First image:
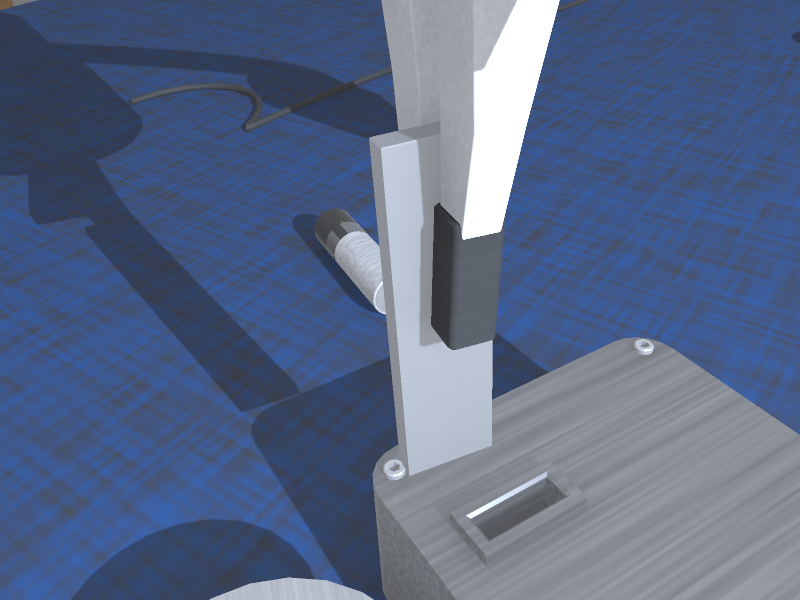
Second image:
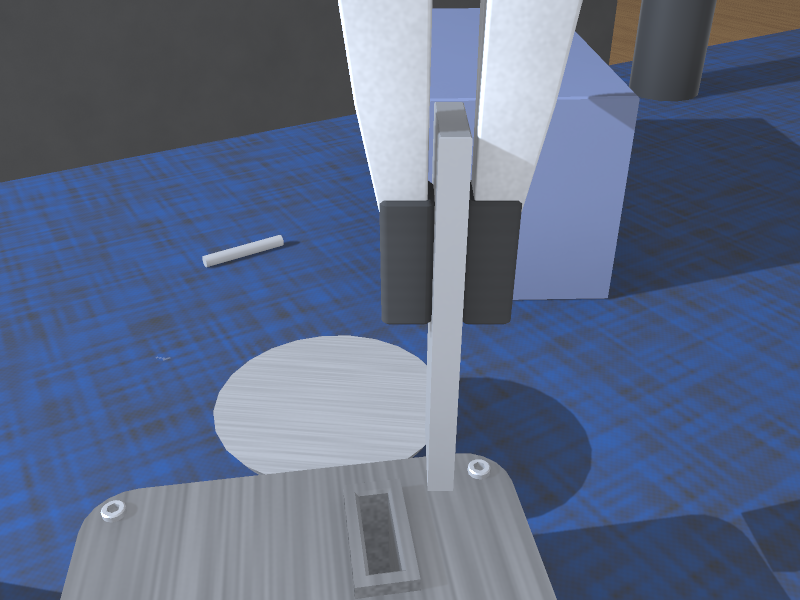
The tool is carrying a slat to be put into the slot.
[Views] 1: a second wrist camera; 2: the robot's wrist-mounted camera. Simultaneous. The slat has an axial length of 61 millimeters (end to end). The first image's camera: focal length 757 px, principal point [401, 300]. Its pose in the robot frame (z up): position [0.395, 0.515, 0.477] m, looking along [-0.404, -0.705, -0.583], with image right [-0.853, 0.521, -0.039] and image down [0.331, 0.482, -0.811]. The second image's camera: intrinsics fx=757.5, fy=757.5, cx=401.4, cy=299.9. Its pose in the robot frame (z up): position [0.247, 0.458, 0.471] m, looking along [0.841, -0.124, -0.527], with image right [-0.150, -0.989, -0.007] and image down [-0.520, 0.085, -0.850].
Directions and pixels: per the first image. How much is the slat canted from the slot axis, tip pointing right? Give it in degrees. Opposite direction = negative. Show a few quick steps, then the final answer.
Tip at [446, 453]
50 mm back along its center line: [434, 201]
If it were straight, that would be at [444, 201]
The difference has a component of 9.5 px left
At about 7.23 px/mm, that's 9.5 / 7.23 = 1.3 mm
Its tail end leans asin(1.3 / 50) = 1° that way, so its tip points right
So: +1

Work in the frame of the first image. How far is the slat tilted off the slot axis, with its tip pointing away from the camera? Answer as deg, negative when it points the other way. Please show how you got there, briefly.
If it were straight, the slat would be seen about 43° from end-on
It's seen about 43° from end-on
Its tail end leans 43 - 43 = 0°
So: 0

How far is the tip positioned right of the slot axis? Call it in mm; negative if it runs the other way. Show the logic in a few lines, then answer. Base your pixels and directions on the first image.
Tip at [446, 453], slot at [519, 505]
Gap along the axis ≈ 7.2 mm
Pushed straight in, it lands at [446, 480]
Its miss has a component of 73.8 px left
Scale that way ≈ 5.63 px/mm
Offset = 73.8 / 5.63 = 13.1 mm
So: -13.1

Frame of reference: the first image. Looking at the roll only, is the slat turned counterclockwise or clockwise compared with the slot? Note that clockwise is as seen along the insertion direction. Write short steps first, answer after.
Across its tip, its midline runs from [404, 468] to [486, 438]
Matched to the slot, that would run from [407, 472] to [482, 434]
So it's rolled about 9° clockwise
So: clockwise

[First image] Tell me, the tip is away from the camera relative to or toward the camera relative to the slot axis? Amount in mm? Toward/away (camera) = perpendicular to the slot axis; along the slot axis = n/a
away, 4.5 mm

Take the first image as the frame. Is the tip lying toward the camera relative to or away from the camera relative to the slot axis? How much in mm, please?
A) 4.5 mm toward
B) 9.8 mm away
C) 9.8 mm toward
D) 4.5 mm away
D
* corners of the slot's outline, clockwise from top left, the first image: [470, 516], [547, 474], [566, 493], [489, 537]
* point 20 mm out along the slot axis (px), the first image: [525, 423]
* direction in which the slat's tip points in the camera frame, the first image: [0.06, 0.81, 0.58]
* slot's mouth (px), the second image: [379, 529]
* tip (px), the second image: [438, 458]
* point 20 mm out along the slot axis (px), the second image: [376, 440]
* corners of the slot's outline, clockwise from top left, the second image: [358, 494], [387, 490], [402, 568], [369, 572]
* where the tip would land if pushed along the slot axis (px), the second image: [437, 488]

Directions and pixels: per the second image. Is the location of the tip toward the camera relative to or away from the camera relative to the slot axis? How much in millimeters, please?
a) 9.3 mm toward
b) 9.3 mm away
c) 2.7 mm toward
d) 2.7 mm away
b

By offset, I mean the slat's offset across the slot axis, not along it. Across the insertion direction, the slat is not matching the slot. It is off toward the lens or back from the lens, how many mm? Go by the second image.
Back from the lens, 9.3 mm.
